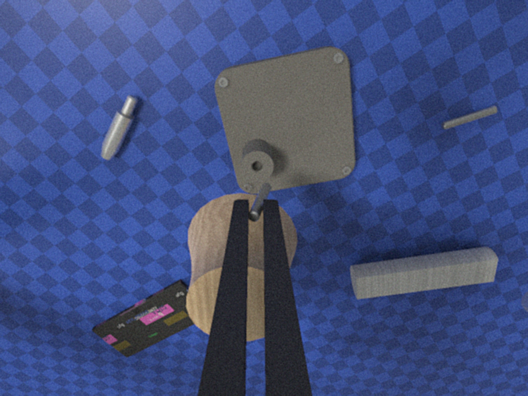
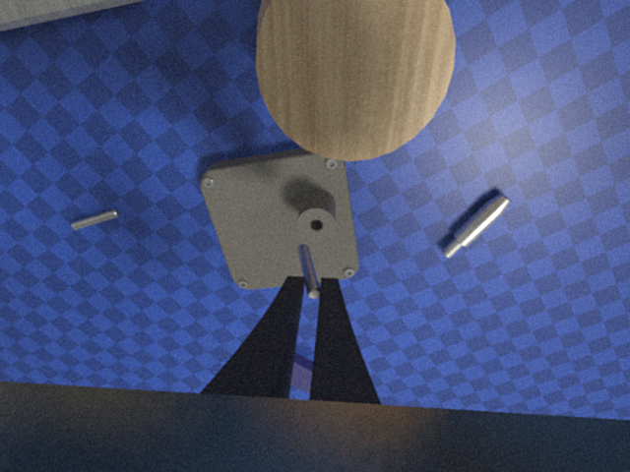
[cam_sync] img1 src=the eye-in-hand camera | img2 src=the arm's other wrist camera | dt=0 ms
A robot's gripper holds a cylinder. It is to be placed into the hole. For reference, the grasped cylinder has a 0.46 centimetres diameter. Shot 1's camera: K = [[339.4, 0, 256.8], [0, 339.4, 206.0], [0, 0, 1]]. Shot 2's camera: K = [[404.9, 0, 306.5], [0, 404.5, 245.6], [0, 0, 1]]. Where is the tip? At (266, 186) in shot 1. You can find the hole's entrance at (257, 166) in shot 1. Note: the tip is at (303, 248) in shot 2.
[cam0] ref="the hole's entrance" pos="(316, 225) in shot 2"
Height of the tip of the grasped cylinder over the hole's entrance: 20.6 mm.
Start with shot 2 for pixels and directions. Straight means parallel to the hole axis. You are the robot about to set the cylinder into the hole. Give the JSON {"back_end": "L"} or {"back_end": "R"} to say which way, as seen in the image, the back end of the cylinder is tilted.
{"back_end": "R"}
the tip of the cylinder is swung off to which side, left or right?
left
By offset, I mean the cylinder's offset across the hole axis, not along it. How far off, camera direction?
1 mm too close to the camera.
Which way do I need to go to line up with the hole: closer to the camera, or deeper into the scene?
Deeper into the scene.
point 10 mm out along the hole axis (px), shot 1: (257, 174)
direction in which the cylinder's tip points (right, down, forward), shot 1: [0.21, -0.47, 0.86]
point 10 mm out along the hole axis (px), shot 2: (315, 237)
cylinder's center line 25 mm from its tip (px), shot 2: (312, 288)
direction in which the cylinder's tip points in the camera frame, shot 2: [-0.14, -0.54, 0.83]
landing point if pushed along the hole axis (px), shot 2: (306, 222)
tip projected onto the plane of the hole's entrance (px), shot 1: (265, 169)
